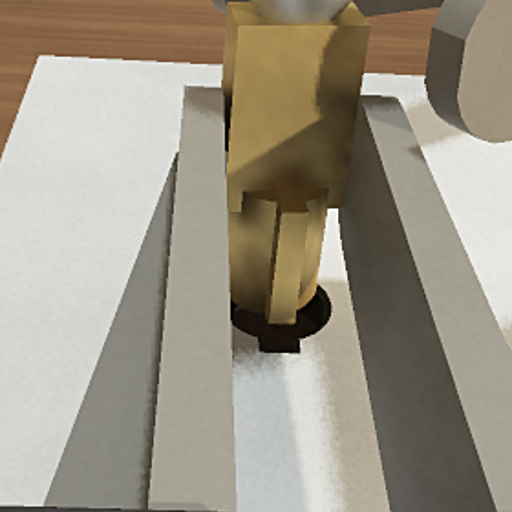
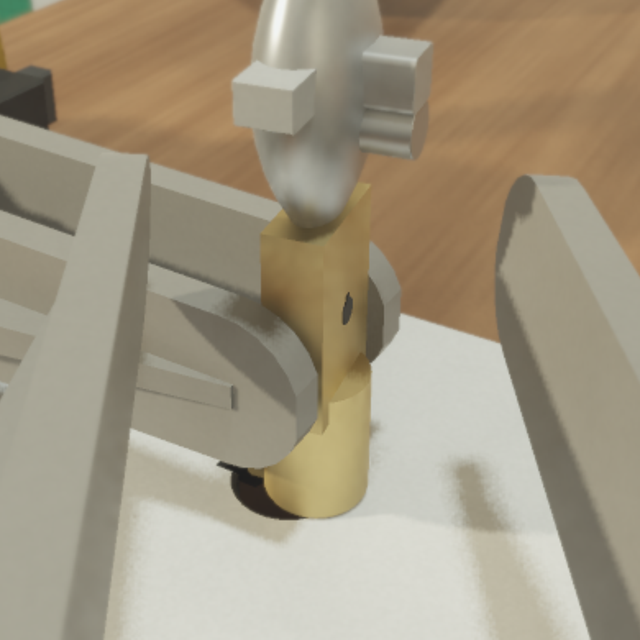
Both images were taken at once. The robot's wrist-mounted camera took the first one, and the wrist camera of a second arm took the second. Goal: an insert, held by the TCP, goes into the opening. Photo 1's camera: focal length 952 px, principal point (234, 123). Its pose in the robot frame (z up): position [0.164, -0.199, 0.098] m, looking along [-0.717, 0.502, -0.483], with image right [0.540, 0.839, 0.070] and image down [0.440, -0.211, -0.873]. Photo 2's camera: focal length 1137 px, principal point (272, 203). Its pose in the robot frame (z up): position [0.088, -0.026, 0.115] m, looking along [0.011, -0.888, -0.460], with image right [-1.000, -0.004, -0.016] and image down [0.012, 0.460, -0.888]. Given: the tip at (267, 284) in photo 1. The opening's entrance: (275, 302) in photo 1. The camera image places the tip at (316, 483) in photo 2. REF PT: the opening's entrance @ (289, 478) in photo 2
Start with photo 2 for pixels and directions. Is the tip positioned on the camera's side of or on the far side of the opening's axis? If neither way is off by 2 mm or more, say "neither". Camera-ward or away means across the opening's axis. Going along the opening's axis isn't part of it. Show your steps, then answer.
Photo 2: tip at (316, 483), opening at (289, 478)
Photo 1: tip at (267, 284), opening at (275, 302)
Let g be the gap along the axis, d the offset away from photo 2's camera, and s the offset to the right in photo 2
s ≈ 3.4 mm
In photo 2 it looks -0.5 mm out along the axis: 0.75 g + 0.66 d - 0.01 s = -0.5
In photo 1 it looks 2.2 mm out along the axis: 0.77 g - 0.39 d + 0.5 s = 2.2
Solving: g = 0.2 mm, d = -0.9 mm
=> neither

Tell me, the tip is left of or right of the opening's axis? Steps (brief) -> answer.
Tip at (316, 483), opening at (289, 478)
Gap along the axis ≈ 0.2 mm
Pushed straight in, it lands at (316, 484)
Its miss has a component of 27.0 px right
Scale that way ≈ 7.99 px/mm
Offset = 27.0 / 7.99 = 3.4 mm
=> Right

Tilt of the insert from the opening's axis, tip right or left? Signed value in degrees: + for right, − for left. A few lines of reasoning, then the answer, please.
Tip at (316, 483)
50 mm back along its center line: (318, 113)
If it were straight, that would be at (316, 112)
The difference has a component of 1.5 px right
At about 9.59 px/mm, that's 1.5 / 9.59 = 0.2 mm
Its back end leans asin(0.2 / 50) = 0° that way
=> 0

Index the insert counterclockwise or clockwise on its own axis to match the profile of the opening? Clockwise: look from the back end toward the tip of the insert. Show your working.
Across its tip, its midline runs from (263, 468) to (370, 498)
Matched to the opening, that would run from (267, 463) to (367, 503)
So it's rolled about 9° counterclockwise
=> Clockwise
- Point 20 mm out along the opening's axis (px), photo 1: (290, 172)
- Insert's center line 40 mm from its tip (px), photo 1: (299, 4)
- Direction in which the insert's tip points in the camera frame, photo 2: [0.01, 0.89, 0.46]
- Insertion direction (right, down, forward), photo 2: [0.02, 0.89, 0.46]
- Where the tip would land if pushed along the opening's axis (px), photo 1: (267, 285)

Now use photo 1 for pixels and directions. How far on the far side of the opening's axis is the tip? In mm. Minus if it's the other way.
3.3

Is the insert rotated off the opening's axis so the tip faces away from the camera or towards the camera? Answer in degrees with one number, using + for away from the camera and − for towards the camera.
0
